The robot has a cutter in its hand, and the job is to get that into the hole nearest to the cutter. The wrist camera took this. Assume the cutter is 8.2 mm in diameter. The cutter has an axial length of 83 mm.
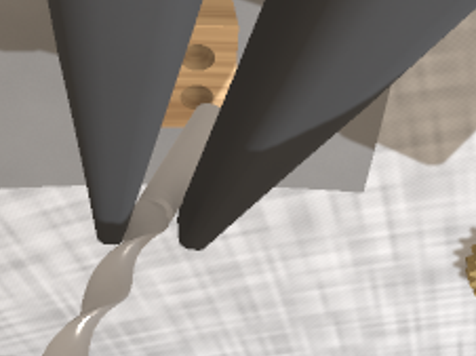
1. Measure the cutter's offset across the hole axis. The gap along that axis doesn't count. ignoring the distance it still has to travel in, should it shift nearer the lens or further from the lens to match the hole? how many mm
nearer the lens, 1 mm

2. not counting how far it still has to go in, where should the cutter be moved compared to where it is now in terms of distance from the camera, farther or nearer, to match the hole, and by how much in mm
nearer, 1 mm

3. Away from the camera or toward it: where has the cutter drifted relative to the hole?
Away from it

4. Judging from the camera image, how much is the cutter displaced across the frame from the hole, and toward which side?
2 mm toward the right

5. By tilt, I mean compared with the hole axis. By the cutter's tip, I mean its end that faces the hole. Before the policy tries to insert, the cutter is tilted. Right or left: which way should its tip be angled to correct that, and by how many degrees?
Left, 23 degrees

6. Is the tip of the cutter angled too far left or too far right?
Too far right

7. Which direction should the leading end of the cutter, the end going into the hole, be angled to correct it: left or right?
left
